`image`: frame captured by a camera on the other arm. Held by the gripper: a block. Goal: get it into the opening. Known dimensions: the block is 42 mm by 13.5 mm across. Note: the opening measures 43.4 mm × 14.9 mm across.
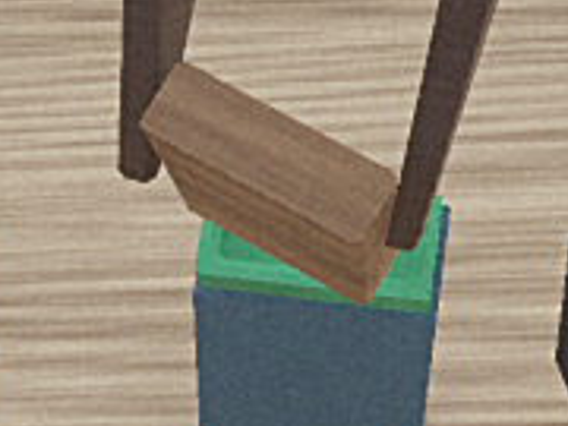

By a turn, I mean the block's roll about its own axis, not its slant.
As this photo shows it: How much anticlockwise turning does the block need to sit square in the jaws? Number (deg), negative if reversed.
14
